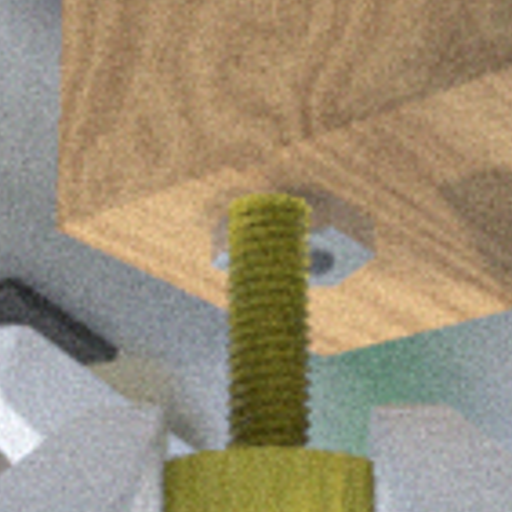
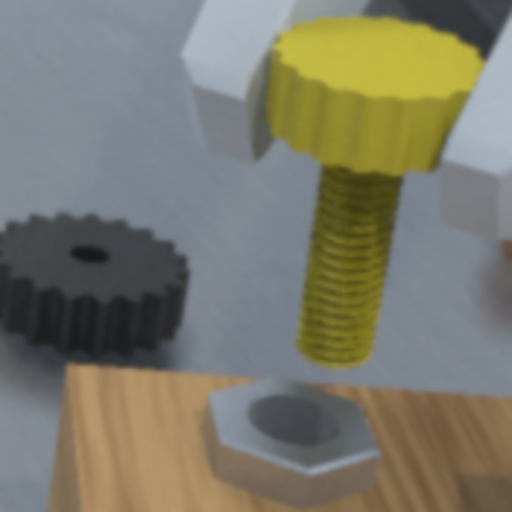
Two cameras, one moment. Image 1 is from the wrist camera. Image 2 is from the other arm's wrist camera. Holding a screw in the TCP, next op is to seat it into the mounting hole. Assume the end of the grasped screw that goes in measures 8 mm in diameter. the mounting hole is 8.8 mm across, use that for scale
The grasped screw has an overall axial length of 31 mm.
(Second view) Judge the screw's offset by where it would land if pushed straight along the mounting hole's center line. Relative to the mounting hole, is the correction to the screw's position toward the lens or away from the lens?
Toward the lens

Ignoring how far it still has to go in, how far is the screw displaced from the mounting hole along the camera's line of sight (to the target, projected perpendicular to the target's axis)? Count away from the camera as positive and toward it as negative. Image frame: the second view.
+14.8 mm

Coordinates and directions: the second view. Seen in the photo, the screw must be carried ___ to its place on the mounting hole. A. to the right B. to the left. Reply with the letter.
B

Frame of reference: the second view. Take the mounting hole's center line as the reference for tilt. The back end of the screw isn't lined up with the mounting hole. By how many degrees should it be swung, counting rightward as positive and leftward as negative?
+3°

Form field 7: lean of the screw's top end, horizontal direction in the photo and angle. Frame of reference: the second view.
Left, 3°

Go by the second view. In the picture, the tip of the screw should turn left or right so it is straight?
left

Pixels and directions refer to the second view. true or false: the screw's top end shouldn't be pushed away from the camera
false
